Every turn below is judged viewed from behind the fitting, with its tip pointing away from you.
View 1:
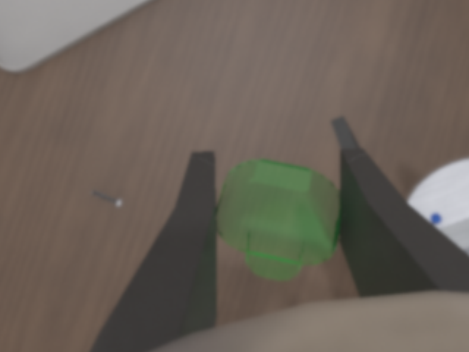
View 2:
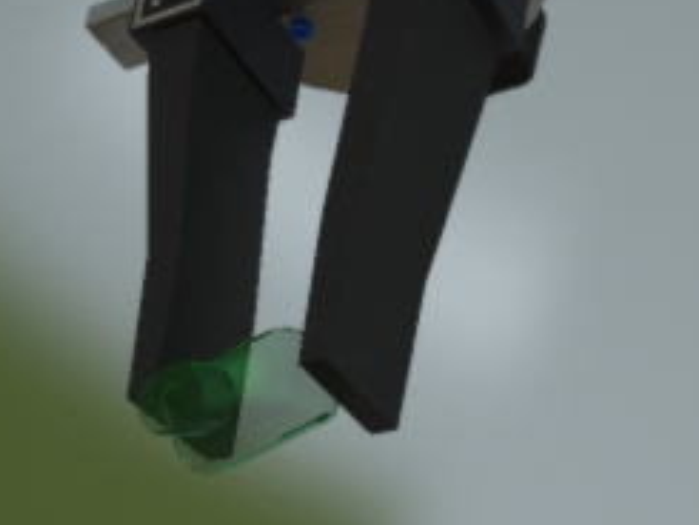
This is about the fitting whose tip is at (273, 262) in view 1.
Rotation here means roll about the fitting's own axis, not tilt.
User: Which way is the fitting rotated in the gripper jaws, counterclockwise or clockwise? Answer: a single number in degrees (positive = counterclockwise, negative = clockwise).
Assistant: -14
